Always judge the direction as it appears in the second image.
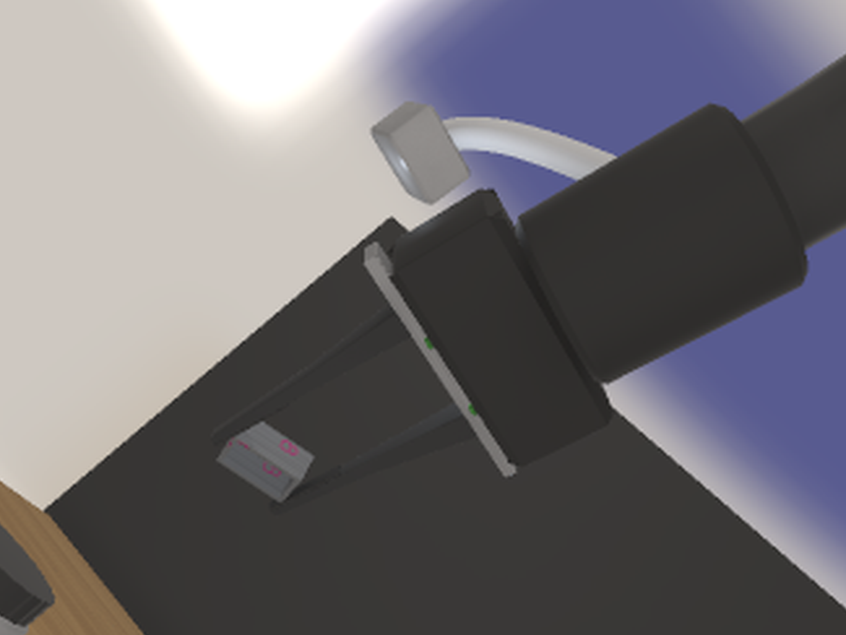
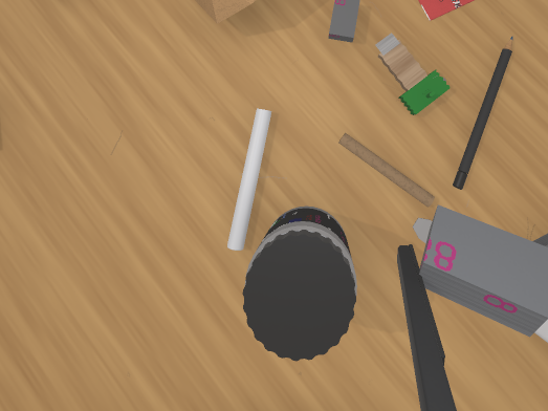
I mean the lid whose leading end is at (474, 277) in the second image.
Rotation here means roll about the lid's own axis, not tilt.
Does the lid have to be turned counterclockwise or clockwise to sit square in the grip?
Counterclockwise
